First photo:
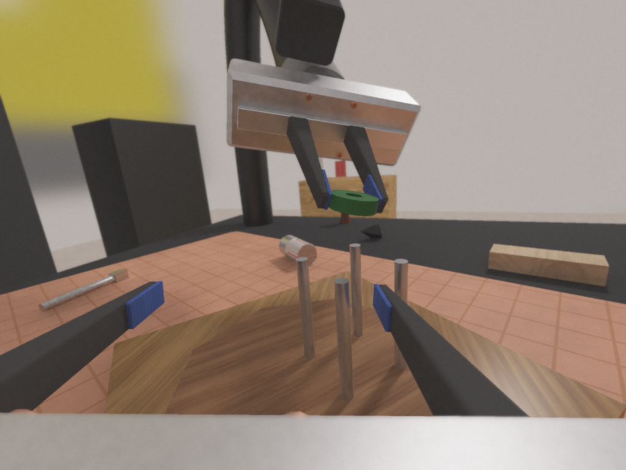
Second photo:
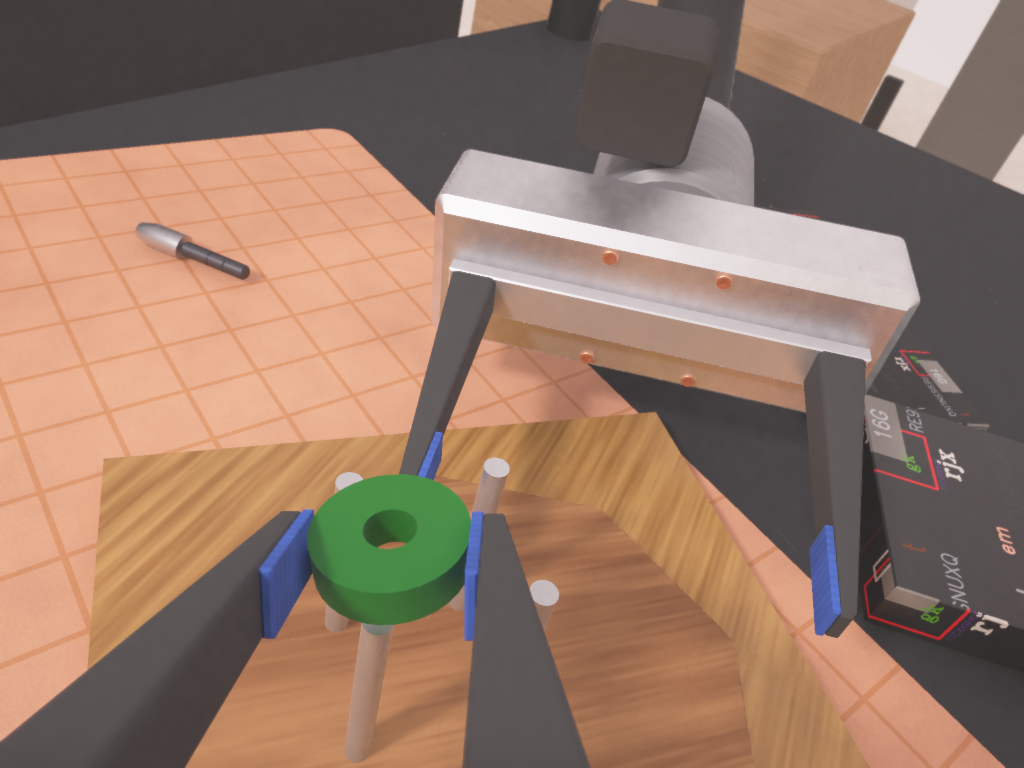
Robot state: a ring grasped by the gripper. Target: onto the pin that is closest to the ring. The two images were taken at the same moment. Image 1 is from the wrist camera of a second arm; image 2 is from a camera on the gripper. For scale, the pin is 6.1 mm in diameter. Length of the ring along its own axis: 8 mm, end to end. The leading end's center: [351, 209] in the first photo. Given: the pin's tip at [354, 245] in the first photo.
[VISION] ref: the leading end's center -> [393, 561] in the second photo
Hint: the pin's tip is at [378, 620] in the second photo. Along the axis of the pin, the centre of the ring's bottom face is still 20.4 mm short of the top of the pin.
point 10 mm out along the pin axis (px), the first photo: [354, 227]
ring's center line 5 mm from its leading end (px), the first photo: [353, 200]
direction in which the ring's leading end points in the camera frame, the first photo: [-0.13, 0.94, 0.32]
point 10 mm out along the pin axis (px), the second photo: [383, 591]
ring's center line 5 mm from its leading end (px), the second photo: [391, 540]
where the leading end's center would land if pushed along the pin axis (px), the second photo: [382, 625]
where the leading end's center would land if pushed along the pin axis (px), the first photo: [352, 245]

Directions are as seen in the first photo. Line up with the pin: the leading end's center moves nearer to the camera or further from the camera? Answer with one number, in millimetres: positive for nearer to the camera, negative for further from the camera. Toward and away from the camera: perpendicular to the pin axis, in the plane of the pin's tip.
0.4

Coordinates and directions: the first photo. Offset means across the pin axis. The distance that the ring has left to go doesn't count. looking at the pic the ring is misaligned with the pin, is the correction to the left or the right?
to the right

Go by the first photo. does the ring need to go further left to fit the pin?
no

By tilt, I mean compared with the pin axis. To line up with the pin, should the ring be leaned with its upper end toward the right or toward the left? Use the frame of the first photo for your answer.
Its upper end should be leaned toward the left.

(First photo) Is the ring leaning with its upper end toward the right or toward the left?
Its upper end is leaning toward the right.

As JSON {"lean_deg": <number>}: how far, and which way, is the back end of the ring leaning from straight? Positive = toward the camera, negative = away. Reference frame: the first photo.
{"lean_deg": 3}

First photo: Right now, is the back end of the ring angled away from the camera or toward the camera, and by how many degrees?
Toward the camera, 3 degrees
